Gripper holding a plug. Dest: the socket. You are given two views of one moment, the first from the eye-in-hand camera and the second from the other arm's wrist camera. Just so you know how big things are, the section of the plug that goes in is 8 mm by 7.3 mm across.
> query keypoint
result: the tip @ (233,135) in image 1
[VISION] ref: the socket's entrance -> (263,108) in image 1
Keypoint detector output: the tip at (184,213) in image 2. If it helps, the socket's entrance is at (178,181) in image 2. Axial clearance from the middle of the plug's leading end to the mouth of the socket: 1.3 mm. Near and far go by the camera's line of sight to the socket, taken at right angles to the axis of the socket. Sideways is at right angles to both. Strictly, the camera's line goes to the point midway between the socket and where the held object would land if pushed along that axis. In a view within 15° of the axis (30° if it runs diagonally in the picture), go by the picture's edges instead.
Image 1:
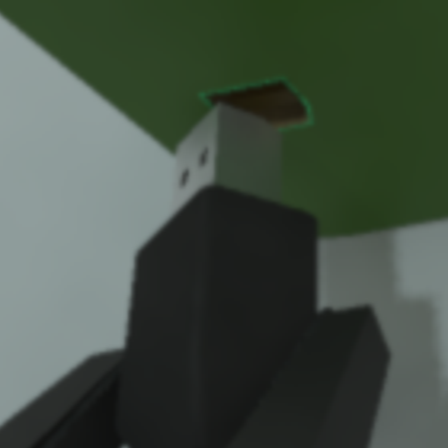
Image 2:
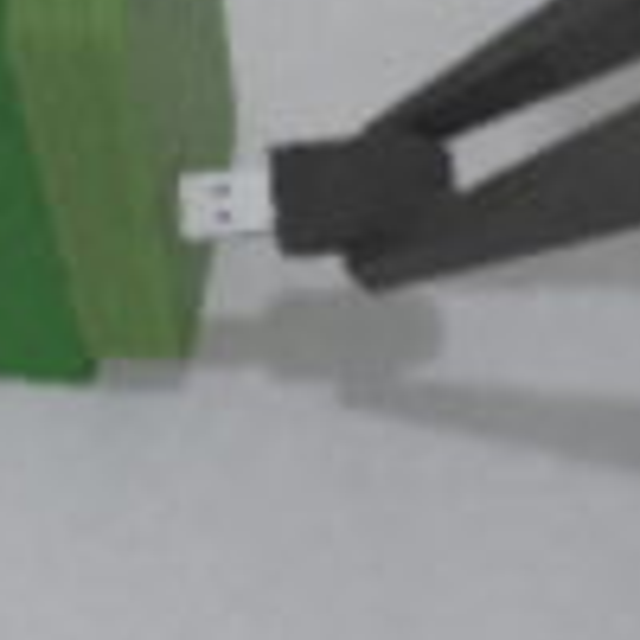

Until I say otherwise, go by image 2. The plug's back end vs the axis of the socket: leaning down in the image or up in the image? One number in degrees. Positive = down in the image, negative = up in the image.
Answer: -8
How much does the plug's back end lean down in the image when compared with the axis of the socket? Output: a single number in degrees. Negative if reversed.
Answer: -8
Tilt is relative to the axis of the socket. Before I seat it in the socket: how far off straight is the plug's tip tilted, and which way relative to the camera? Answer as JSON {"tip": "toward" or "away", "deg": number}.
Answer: {"tip": "toward", "deg": 3}
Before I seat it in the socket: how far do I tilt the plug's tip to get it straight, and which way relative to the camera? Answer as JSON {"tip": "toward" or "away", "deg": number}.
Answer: {"tip": "away", "deg": 3}
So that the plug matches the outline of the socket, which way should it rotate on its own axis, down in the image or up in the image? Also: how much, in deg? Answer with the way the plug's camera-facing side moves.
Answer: up, 31°
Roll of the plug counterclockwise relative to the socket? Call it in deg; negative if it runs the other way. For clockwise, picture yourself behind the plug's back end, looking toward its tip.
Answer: 31
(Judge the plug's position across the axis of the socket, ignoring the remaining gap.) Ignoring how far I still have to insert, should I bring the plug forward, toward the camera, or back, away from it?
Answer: I should bring it back.
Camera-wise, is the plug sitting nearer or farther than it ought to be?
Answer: nearer
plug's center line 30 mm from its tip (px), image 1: (217,408)
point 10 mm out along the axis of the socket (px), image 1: (250,194)
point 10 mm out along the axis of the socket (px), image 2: (253,184)
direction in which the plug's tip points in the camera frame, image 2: [-0.98, 0.10, 0.19]
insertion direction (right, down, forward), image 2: [-0.97, -0.05, 0.23]
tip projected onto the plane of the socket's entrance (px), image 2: (174,213)
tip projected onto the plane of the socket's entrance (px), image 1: (235,124)
